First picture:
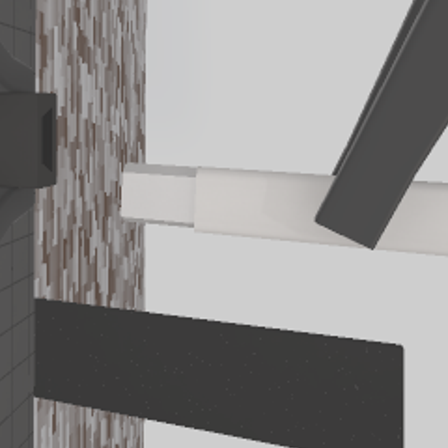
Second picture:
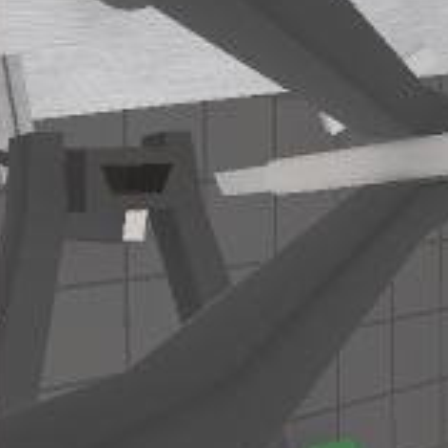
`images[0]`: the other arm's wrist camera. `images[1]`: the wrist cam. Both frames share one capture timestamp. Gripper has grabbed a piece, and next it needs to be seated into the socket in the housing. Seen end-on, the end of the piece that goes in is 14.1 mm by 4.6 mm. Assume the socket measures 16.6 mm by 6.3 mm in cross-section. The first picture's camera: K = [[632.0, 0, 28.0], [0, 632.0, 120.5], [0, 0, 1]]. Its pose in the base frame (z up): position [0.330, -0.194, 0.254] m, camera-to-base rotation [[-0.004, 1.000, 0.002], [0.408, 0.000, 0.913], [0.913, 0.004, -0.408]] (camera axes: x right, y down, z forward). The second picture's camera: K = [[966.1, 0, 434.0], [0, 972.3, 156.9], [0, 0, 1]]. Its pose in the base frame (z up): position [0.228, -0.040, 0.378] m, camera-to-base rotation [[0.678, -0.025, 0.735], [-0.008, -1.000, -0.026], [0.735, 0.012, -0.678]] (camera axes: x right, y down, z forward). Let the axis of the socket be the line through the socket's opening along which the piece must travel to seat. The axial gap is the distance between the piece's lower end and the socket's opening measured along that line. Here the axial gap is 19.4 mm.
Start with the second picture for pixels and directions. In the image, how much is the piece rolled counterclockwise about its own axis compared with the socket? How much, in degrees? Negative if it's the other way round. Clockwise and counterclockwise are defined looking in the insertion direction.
1

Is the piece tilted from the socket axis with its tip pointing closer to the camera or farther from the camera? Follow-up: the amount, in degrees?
Closer, 2 degrees

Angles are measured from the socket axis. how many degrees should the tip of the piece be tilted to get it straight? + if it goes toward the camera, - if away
-2°

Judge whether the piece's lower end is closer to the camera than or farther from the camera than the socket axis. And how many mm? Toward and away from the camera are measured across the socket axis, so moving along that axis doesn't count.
Farther, 12 mm

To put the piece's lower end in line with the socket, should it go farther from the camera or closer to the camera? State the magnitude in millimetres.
Closer, 12 mm

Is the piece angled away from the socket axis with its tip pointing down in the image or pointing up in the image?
Down

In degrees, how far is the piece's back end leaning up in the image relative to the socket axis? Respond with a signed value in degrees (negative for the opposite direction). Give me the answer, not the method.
7
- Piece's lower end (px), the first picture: (122, 193)
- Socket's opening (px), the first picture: (47, 139)
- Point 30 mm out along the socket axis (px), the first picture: (168, 141)
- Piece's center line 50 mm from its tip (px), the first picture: (359, 212)
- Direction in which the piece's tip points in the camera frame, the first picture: [-0.95, -0.05, 0.30]
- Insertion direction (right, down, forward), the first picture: [-0.91, 0.00, 0.41]
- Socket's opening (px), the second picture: (137, 179)
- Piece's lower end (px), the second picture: (241, 182)
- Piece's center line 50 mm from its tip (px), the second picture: (424, 157)
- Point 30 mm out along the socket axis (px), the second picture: (221, 184)
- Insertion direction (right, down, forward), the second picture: [-0.73, -0.01, 0.68]
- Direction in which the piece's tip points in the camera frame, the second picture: [-0.76, 0.10, 0.64]
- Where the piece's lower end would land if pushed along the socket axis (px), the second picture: (188, 180)
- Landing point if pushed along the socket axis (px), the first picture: (46, 189)

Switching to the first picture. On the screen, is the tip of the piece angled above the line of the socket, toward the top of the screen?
Yes

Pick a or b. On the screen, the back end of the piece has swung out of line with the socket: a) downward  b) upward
a
